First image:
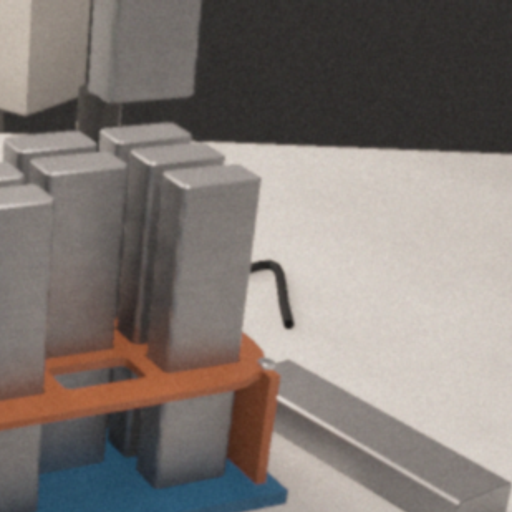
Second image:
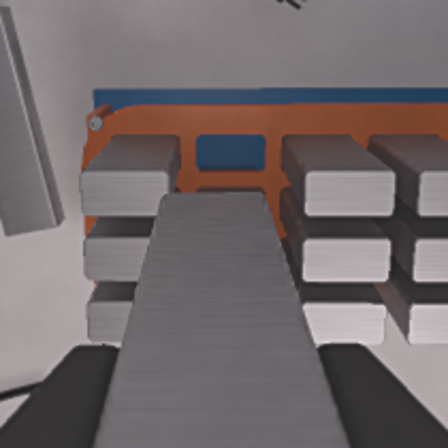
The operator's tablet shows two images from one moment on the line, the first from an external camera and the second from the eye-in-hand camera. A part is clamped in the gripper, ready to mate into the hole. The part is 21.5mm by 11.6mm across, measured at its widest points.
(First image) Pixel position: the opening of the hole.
(96, 372)

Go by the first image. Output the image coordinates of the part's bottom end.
(140, 93)

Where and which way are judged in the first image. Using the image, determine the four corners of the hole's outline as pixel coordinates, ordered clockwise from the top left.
(45, 368), (125, 356), (148, 377), (66, 390)

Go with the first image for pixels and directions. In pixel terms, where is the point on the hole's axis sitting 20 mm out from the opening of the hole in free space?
(102, 297)

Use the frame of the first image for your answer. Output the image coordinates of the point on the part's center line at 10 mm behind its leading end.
(143, 48)

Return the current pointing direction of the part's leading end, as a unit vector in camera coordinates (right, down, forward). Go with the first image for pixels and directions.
[-0.04, 0.89, 0.46]

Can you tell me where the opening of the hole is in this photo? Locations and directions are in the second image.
(230, 153)

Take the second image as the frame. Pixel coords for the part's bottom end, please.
(213, 219)

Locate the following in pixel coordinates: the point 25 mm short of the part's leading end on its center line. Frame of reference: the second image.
(214, 265)

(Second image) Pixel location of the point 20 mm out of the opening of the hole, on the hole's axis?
(232, 167)

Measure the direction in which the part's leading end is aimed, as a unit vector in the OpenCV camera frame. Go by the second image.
[0.02, -0.23, 0.97]

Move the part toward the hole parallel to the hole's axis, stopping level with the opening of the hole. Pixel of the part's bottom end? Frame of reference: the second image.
(213, 152)

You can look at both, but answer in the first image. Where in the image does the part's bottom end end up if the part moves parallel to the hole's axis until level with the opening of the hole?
(117, 370)

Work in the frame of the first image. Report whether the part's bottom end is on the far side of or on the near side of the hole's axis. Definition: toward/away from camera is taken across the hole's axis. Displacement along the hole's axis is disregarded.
Far side

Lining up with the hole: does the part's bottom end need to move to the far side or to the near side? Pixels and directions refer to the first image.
Near side

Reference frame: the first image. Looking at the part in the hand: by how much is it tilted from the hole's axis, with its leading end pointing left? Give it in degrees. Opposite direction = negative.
-1

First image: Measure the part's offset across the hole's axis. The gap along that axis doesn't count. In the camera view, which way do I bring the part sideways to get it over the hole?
To the left

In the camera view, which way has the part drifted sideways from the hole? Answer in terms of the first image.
To the right

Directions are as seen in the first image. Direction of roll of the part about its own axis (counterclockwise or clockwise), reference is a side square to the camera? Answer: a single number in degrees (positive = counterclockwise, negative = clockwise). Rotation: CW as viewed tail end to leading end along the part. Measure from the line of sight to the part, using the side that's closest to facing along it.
30

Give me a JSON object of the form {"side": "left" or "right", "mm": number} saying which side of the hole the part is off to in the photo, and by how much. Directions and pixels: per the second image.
{"side": "left", "mm": 5.6}
